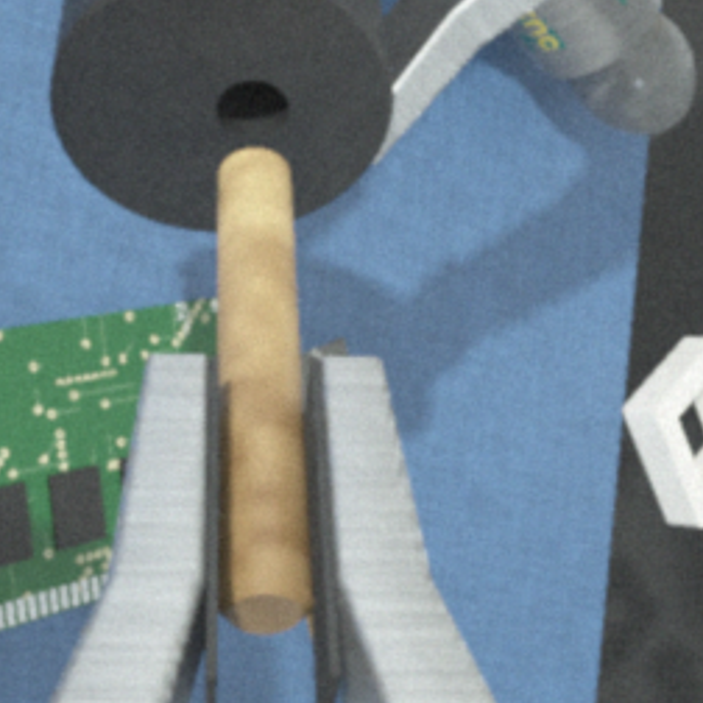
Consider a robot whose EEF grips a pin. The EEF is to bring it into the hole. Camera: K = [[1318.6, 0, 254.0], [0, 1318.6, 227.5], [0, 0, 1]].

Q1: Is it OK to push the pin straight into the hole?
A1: Yes. It's lined up and straight, so push it straight in.
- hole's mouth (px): x=252, y=109
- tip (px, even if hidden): x=254, y=171
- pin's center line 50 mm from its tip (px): x=264, y=572
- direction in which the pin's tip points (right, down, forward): [-0.02, -0.68, 0.73]
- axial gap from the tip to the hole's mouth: 10.8 mm
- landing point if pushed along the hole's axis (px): x=252, y=109
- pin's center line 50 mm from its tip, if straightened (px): x=264, y=572
